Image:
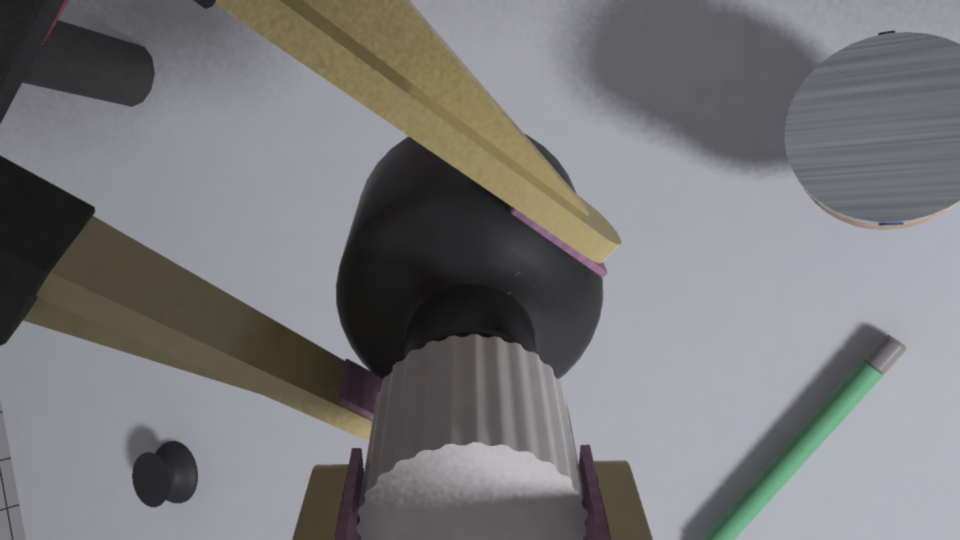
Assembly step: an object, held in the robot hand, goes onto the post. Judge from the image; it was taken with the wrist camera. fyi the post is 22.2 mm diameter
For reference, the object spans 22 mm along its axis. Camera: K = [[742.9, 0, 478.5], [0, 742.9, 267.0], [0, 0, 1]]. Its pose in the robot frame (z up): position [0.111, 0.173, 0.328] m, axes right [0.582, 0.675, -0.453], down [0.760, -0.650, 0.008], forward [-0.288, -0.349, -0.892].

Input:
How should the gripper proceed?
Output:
It's lined up and straight, so push it straight on.
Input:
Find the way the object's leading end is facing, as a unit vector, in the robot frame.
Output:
[-0.63, 0.00, -0.78]
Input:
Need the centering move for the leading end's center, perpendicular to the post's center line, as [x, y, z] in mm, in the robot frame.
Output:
[0.0, 0.0, 0.0]
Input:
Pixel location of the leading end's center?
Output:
[471, 414]
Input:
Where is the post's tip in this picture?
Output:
[471, 387]
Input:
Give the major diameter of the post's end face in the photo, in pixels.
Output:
135
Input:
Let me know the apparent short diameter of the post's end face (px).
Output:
107
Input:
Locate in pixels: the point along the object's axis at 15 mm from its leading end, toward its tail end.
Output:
[472, 488]
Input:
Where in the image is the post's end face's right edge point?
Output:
[538, 387]
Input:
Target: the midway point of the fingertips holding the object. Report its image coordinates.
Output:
[471, 477]
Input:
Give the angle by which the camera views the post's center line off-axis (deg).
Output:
38
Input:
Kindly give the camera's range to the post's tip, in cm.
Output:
11.9 cm
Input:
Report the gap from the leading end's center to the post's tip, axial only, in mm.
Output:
6.2
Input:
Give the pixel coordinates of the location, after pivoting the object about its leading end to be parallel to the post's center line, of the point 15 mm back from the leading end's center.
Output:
[472, 488]
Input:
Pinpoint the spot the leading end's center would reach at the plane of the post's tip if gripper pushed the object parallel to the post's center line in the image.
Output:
[471, 387]
